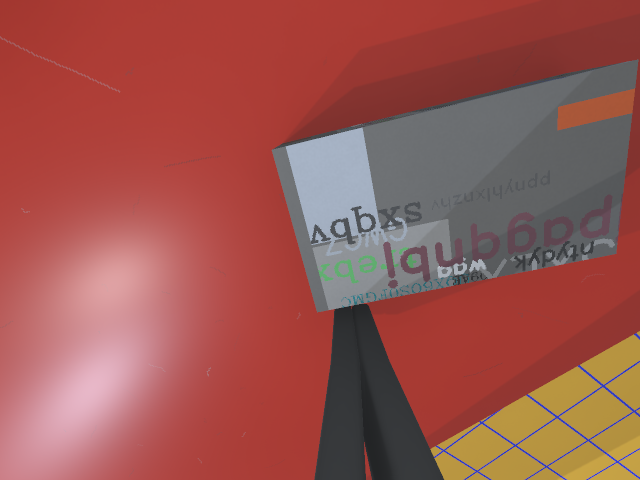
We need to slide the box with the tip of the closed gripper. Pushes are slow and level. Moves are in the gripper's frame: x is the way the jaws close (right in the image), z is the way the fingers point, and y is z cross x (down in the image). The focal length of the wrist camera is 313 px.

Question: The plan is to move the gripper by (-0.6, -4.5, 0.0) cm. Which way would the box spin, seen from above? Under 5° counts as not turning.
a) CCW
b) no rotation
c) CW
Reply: c
